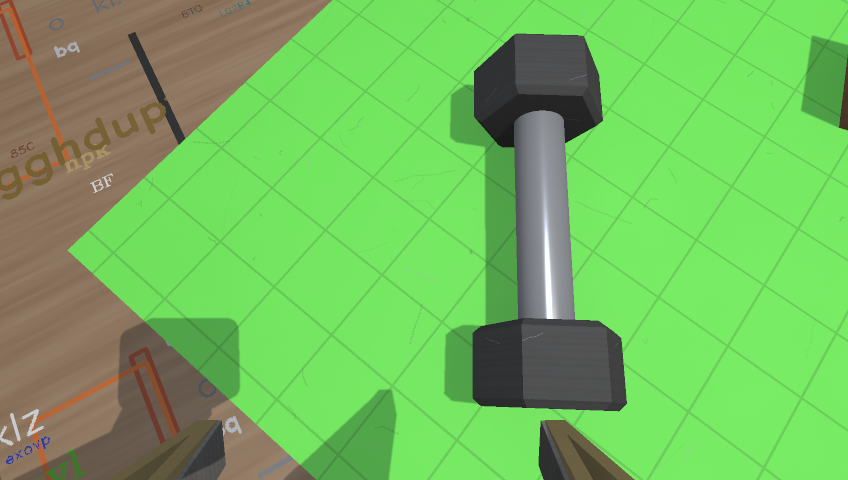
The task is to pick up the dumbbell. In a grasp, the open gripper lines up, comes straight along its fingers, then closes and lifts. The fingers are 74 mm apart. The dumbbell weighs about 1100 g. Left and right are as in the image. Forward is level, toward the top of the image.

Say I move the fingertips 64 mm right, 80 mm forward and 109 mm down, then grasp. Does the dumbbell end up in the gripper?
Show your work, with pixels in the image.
Open fingertips: (458, 250) and (609, 250)
Their height above the table: 9 mm
Way in: clear.
The fingers overlap it by 38 mm from their tips.
Width at the pads: 24 mm
Once gripped, the pads press on it head-on.
Weight: about 1100 g
Center of mass: (542, 219)
The pads can hold that.
Answer: Yes

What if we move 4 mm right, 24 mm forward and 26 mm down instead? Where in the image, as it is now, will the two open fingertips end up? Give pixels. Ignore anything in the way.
(279, 351) and (527, 351)
